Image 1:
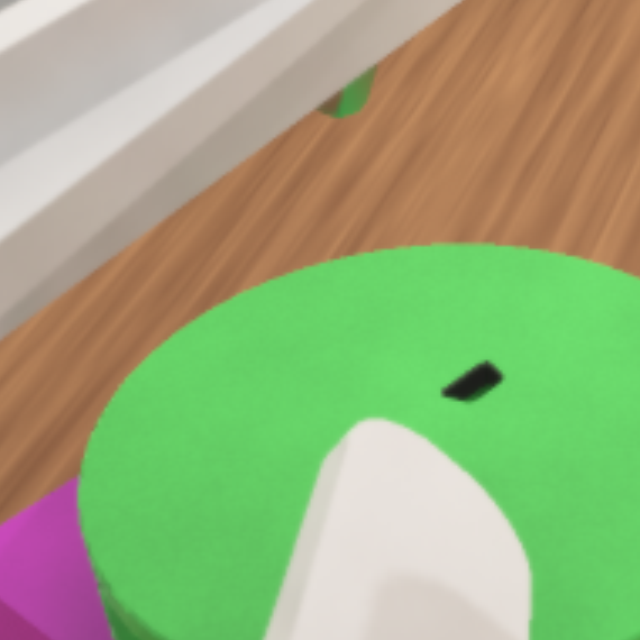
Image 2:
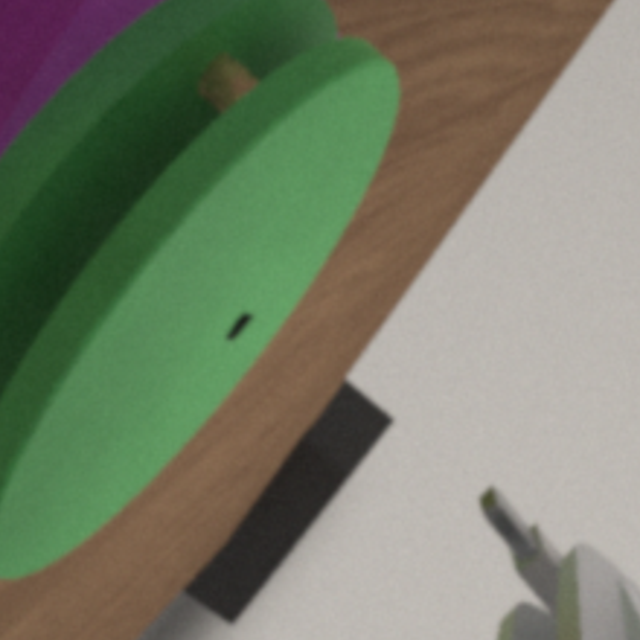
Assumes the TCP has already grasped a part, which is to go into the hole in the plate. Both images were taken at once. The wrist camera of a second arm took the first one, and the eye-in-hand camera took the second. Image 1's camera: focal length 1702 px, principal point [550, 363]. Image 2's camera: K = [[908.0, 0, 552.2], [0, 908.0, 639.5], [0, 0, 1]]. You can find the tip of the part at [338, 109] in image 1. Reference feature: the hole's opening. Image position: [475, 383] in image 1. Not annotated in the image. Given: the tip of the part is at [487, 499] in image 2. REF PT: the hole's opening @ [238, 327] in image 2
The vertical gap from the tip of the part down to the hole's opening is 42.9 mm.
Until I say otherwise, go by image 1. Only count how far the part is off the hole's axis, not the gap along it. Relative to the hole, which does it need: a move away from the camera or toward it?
away
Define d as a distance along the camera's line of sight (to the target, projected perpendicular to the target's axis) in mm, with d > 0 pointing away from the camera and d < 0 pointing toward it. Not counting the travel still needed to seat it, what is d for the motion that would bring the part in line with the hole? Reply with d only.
4.0
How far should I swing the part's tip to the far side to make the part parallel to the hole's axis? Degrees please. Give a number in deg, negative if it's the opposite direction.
2
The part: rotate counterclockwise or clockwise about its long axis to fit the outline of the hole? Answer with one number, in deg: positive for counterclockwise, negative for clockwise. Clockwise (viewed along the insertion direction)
-8
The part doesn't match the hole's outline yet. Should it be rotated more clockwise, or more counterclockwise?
It should be rotated more clockwise.
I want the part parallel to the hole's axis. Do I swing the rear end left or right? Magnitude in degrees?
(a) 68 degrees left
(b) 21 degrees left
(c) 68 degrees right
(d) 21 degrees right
b
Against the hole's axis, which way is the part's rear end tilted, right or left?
right
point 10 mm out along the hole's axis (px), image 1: [469, 319]
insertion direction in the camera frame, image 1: [0.04, 0.79, 0.61]
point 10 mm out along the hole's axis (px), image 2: [295, 372]
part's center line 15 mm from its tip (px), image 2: [542, 566]
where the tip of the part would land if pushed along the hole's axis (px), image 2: [240, 295]
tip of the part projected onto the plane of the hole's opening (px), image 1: [380, 414]
